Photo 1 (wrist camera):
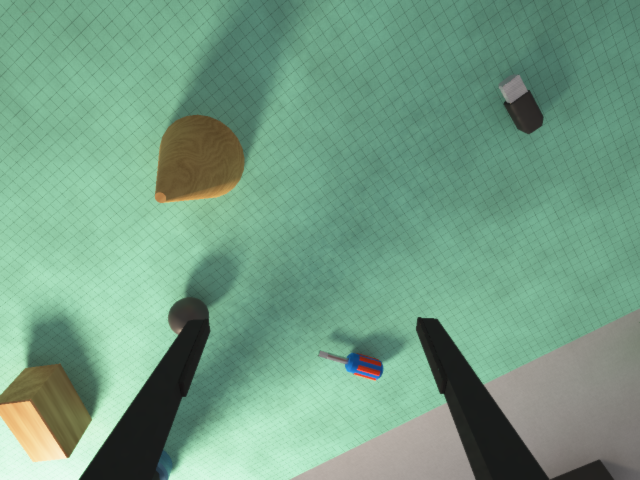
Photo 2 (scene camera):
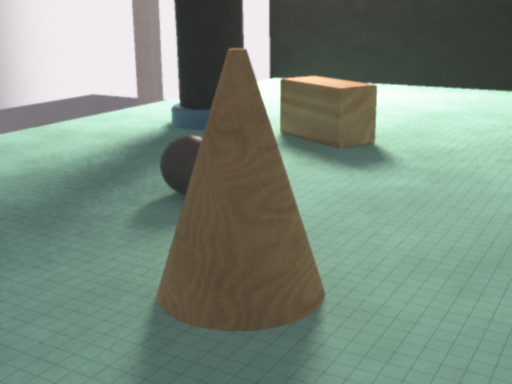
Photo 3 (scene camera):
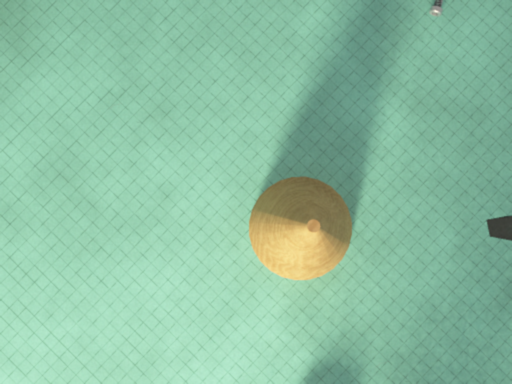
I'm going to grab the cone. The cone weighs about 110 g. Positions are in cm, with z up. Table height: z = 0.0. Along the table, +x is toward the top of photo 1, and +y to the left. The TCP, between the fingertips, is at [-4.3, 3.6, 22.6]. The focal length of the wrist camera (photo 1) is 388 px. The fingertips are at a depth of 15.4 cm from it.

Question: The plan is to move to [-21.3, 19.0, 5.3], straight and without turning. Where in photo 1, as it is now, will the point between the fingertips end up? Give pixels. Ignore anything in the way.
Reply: [157, 356]

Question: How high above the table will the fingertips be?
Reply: 5.3 cm

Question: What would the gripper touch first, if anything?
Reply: Nothing
